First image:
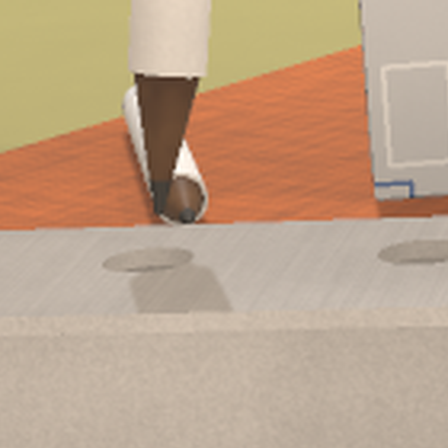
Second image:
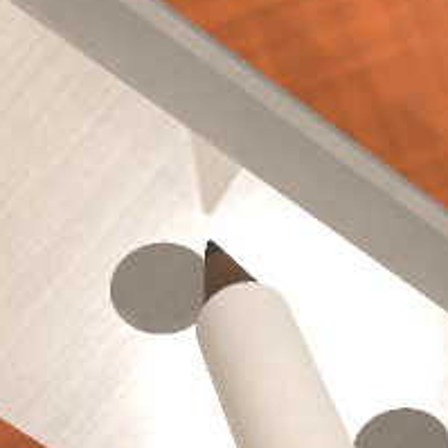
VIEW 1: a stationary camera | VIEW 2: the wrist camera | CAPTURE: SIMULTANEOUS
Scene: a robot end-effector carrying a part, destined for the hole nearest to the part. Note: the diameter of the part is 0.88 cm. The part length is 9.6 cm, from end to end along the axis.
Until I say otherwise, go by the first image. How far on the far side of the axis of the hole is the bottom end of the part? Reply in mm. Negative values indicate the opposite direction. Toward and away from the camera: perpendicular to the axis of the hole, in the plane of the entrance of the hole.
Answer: 8
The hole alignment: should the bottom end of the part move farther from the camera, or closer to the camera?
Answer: closer
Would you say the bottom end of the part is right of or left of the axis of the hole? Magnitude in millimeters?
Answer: 2 mm right
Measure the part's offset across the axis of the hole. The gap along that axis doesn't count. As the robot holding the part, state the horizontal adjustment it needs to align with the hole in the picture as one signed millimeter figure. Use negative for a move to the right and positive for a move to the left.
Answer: +2 mm
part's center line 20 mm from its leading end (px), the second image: [253, 348]
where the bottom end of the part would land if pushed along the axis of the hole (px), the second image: [209, 229]
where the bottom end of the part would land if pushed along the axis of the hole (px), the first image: [161, 241]
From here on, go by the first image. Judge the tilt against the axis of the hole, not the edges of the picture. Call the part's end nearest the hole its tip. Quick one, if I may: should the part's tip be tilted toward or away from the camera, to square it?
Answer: Away
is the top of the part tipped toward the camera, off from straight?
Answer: no
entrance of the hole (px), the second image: [162, 288]
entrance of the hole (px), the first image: [148, 259]
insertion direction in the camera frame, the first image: [0.08, 0.93, 0.36]
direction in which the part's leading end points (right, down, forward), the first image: [-0.08, 0.96, 0.27]
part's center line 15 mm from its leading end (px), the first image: [166, 81]
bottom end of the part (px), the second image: [210, 244]
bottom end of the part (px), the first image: [158, 214]
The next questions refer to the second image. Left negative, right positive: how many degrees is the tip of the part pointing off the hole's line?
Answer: -10°
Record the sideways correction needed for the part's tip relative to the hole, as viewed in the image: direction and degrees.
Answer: Right, 10°
